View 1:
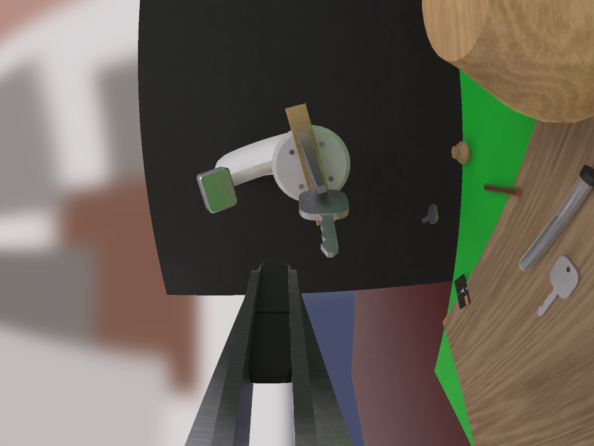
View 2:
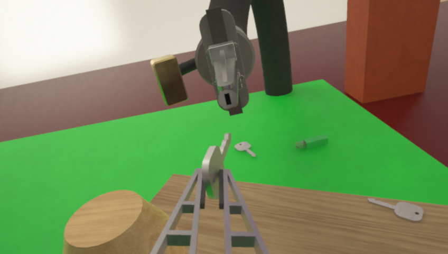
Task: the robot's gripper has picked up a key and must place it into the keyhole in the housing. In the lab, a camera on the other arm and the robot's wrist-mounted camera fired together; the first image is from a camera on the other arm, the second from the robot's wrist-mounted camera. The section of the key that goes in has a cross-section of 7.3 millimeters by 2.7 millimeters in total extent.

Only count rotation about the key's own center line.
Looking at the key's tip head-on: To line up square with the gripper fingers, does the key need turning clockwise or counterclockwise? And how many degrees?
Counterclockwise, 14°
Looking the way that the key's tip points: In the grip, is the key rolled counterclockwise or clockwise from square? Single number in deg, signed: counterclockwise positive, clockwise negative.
14
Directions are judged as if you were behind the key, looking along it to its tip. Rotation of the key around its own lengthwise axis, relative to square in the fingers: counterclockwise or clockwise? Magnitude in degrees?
Counterclockwise, 14°
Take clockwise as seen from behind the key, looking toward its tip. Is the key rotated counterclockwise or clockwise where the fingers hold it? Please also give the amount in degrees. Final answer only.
Counterclockwise, 14°
